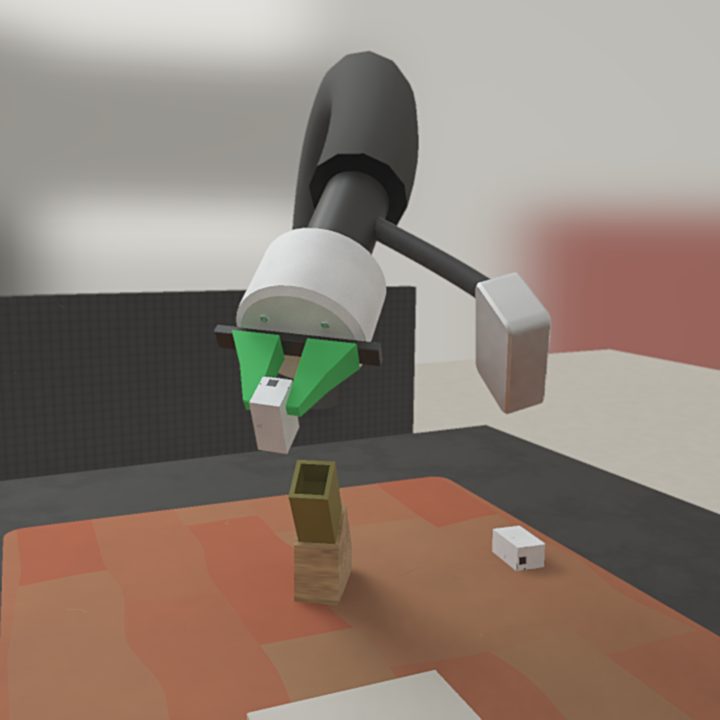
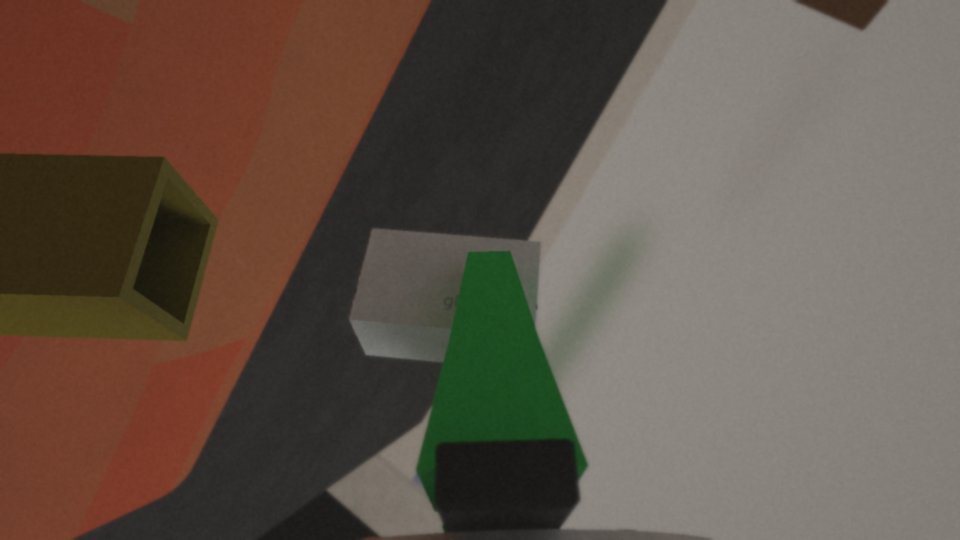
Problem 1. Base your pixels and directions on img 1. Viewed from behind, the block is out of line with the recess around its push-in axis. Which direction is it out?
Clockwise
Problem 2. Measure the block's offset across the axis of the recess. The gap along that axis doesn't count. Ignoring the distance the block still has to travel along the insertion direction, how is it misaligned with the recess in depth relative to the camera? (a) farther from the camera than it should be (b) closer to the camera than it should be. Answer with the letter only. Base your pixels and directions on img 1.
a
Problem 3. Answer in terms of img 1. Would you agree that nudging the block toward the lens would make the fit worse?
No
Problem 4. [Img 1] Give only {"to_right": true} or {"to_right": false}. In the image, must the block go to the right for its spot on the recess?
{"to_right": true}
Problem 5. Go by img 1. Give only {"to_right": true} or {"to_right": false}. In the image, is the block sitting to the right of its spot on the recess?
{"to_right": false}
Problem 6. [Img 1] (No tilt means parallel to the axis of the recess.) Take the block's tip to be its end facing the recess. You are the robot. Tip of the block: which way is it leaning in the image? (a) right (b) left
b
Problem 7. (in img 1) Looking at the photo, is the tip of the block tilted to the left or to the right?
To the left.
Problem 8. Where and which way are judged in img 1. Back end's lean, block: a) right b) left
a
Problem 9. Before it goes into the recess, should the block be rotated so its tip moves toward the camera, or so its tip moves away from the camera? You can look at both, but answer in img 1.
It should be rotated so its tip moves away from the camera.
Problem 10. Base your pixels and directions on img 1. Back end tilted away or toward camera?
away
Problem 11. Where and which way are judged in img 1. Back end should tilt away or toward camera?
toward
